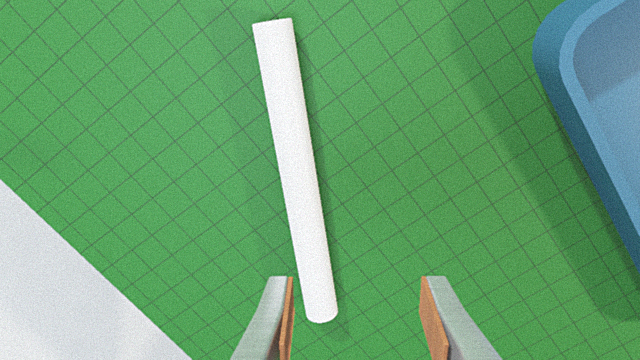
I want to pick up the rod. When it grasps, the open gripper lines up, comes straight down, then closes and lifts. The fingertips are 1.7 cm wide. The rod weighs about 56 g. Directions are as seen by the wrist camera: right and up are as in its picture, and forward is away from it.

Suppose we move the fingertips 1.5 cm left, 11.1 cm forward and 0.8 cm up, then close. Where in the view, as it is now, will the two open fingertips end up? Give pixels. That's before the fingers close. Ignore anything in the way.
(280, 240) and (359, 240)

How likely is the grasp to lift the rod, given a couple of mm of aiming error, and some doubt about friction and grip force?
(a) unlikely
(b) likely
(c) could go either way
b
